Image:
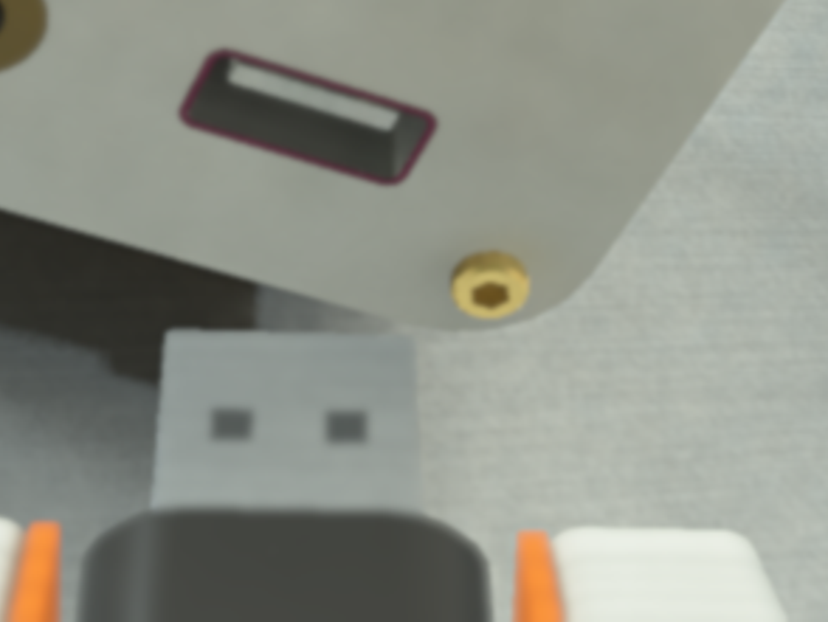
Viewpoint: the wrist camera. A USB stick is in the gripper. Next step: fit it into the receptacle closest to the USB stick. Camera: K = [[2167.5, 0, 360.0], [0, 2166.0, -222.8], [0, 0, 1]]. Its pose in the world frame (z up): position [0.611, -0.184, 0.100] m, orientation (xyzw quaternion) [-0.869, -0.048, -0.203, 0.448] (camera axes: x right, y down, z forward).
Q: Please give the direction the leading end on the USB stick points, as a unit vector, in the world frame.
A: [0.10, 1.00, 0.00]

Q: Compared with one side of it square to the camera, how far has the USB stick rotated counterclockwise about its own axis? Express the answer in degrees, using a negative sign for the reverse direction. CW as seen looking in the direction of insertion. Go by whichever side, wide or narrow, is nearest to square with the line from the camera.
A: -1

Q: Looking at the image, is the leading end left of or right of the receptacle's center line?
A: Left

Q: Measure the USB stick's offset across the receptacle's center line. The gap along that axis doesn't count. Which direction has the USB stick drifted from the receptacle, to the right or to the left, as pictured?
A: It has drifted to the left.

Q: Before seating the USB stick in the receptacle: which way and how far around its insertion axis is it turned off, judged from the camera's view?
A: counterclockwise 21°

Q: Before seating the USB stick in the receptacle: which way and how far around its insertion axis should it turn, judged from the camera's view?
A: clockwise 21°

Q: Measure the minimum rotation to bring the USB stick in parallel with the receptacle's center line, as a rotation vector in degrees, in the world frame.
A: [0, 0, 0]

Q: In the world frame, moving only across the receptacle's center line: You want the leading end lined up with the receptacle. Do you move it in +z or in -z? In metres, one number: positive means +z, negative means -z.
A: 0.0001

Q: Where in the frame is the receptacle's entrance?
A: (308, 118)

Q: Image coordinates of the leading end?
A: (289, 361)

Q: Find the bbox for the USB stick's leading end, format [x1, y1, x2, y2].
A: [166, 327, 415, 394]

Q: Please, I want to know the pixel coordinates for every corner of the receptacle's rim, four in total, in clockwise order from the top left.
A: (218, 52), (432, 119), (394, 182), (183, 118)

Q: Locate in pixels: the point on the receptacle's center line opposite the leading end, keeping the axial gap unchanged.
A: (305, 363)

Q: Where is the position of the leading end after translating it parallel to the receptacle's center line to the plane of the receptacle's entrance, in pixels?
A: (294, 116)

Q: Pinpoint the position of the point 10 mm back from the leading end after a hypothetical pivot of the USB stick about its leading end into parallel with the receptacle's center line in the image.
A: (286, 536)

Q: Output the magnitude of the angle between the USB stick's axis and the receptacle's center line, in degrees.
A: 0 deg
